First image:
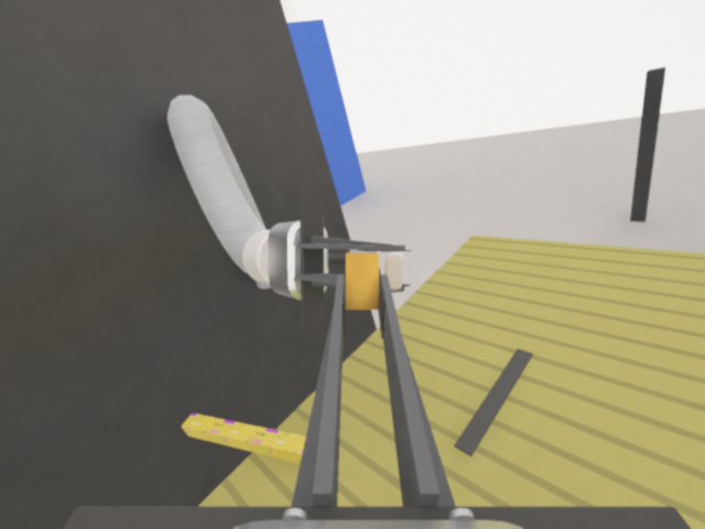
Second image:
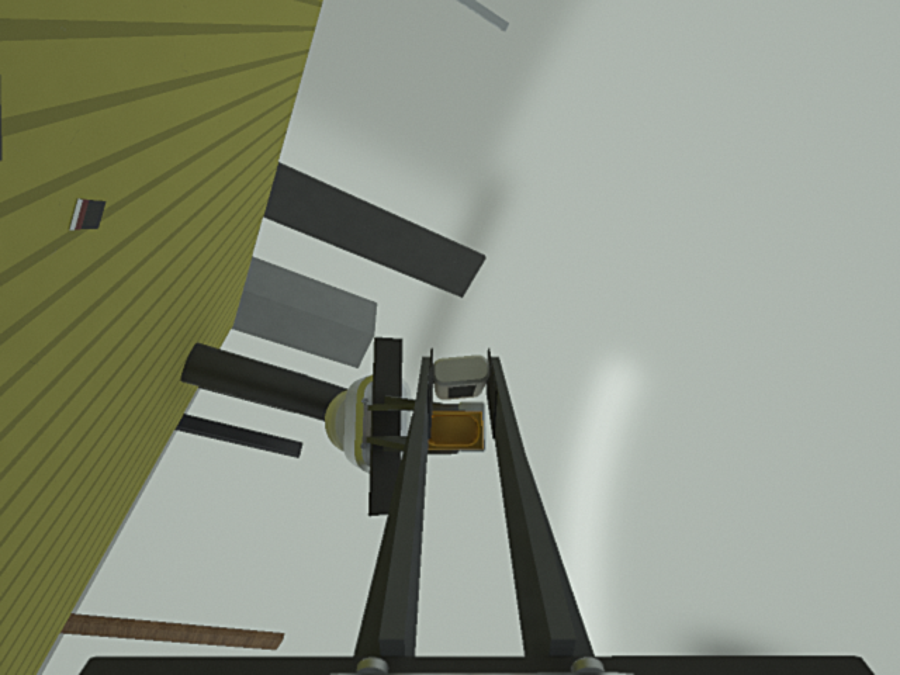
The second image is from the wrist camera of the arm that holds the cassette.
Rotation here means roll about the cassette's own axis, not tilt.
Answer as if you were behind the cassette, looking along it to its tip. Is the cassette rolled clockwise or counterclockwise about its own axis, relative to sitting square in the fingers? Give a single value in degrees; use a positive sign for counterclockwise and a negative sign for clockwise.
6
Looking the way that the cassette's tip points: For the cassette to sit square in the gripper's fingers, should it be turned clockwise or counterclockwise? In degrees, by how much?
6 degrees clockwise
